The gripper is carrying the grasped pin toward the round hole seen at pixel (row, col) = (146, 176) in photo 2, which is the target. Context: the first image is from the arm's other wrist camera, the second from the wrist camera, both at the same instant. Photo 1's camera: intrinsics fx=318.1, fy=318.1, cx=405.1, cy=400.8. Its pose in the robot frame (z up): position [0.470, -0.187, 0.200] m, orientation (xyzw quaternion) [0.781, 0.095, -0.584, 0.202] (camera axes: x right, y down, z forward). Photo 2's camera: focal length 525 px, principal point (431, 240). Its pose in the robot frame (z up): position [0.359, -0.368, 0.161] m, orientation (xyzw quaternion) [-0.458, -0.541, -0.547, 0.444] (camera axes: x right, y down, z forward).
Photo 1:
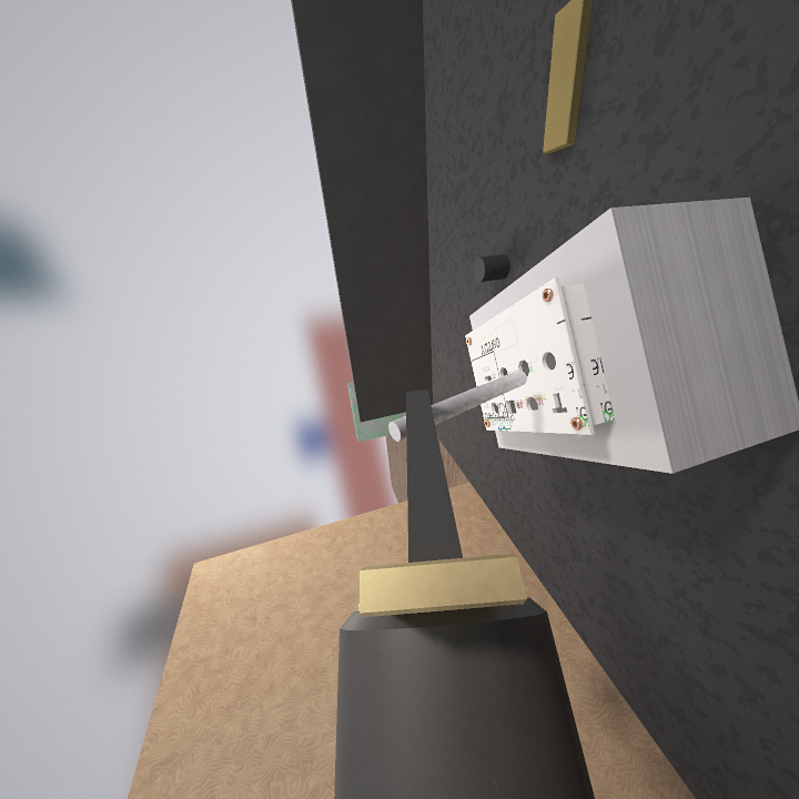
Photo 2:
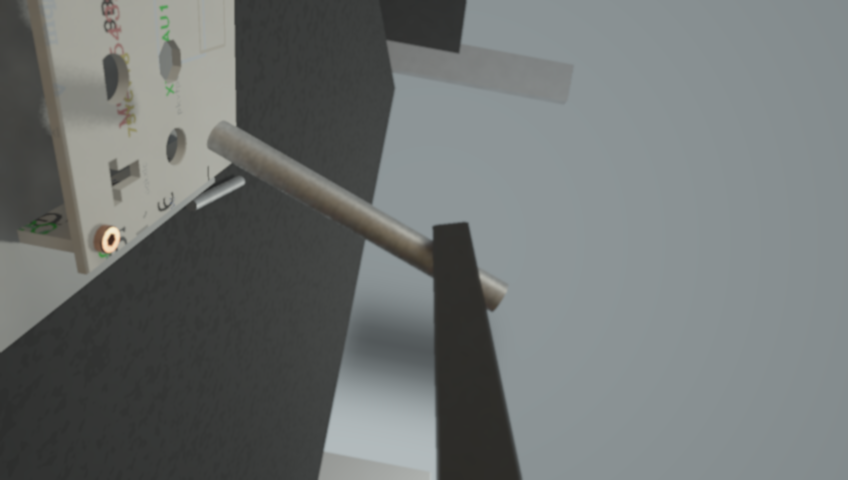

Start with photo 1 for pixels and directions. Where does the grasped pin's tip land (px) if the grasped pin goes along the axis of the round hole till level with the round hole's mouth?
(541, 373)
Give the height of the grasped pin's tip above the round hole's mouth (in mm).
12.5 mm
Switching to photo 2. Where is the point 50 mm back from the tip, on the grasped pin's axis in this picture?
(405, 243)
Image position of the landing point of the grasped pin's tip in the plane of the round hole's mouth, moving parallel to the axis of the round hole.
(164, 125)
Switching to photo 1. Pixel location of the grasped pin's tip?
(520, 377)
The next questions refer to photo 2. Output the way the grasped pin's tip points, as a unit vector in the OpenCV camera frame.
[-0.87, -0.50, -0.03]
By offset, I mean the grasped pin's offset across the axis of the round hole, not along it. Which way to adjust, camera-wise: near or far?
Far.
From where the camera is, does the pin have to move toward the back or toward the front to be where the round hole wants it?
back
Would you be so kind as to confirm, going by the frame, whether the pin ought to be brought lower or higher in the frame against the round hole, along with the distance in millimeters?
Lower, 4.5 mm
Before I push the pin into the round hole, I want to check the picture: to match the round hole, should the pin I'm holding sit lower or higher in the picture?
lower
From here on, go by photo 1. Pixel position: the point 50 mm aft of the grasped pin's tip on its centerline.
(445, 409)
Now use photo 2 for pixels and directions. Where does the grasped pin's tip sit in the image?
(217, 135)
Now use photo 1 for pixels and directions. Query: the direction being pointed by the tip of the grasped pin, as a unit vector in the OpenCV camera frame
[0.80, -0.30, 0.52]
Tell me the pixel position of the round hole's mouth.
(548, 361)
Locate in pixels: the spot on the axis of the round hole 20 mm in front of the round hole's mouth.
(512, 369)
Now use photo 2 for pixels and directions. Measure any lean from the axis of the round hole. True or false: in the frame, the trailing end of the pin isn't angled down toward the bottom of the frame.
False
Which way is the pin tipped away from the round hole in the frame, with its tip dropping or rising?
rising
